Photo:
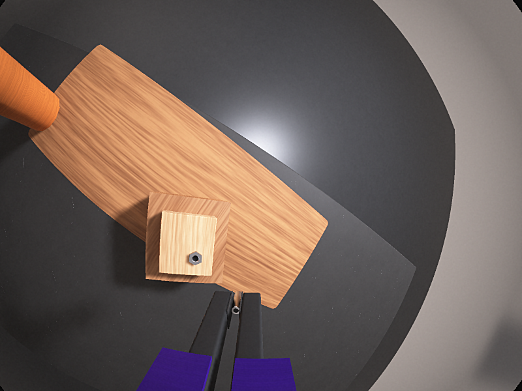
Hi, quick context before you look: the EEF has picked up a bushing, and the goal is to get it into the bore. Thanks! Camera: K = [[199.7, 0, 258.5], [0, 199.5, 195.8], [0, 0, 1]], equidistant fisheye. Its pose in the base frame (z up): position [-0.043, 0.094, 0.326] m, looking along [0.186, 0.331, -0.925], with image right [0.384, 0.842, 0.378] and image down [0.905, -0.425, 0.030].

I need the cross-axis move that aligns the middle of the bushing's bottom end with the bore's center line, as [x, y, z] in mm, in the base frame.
[-15.9, -22.7, 0.0]
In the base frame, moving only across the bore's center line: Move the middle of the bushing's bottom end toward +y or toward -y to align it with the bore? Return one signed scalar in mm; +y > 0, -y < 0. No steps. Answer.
-23
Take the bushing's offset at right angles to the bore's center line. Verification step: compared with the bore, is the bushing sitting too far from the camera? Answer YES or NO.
YES
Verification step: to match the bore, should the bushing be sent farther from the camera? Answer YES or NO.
NO
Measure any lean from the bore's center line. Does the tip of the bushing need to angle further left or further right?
Further left
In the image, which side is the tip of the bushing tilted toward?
Right
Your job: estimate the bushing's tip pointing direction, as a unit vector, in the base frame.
[0.17, 0.32, -0.93]
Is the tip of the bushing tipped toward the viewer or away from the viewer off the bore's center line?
away
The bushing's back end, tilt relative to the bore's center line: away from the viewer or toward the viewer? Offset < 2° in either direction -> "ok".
toward
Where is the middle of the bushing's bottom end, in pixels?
(238, 294)
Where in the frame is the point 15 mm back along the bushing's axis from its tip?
(237, 303)
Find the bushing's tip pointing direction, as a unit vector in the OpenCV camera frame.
[-0.01, -0.01, 1.00]
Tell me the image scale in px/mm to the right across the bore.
0.8
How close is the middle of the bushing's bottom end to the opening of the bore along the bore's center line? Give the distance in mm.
Unclear from this far: about 66 to 91 mm. A closer look would help.
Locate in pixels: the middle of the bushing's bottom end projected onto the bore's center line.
(205, 293)
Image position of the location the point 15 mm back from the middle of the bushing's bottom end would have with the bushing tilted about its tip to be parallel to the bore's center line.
(244, 303)
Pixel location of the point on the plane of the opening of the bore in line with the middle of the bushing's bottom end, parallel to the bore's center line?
(218, 260)
